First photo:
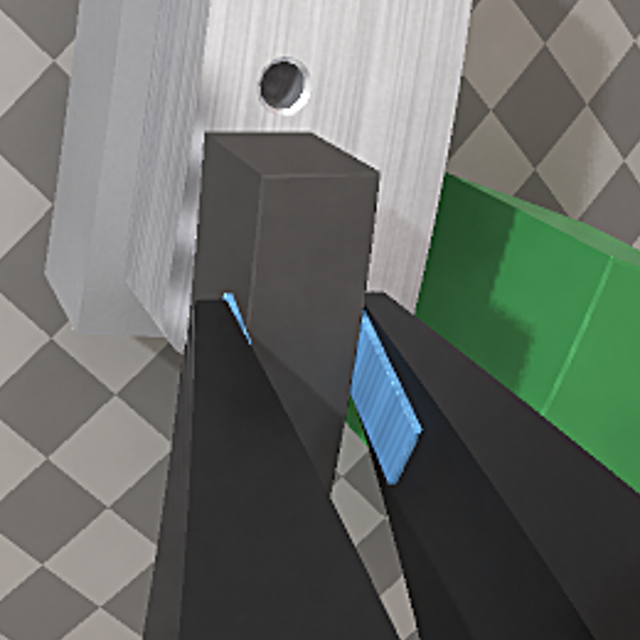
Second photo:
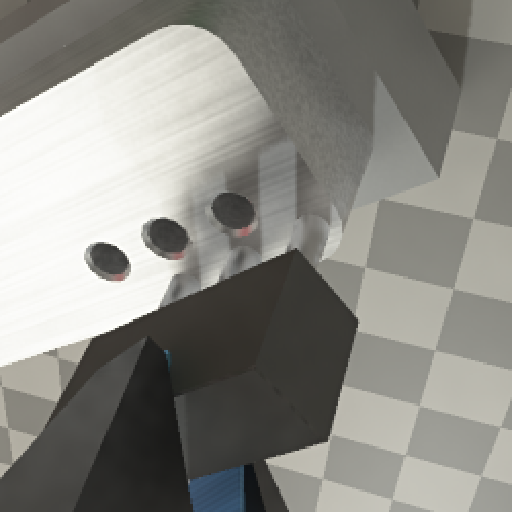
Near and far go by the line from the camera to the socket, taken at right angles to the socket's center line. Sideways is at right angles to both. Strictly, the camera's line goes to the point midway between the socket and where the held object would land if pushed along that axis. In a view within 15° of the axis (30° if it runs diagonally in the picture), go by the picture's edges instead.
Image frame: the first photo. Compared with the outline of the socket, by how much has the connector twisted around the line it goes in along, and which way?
Anticlockwise, 5°.
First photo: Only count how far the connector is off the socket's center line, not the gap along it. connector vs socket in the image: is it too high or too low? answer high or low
low
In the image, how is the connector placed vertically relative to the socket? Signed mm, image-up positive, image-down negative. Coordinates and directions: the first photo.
-9.0 mm
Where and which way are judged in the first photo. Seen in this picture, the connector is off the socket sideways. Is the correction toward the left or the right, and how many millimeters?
Toward the right, 8.0 mm
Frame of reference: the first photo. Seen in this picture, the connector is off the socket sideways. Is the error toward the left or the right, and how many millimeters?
Toward the left, 8.0 mm
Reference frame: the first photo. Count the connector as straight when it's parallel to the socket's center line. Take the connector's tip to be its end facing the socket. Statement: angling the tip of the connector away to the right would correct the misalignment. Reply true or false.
false
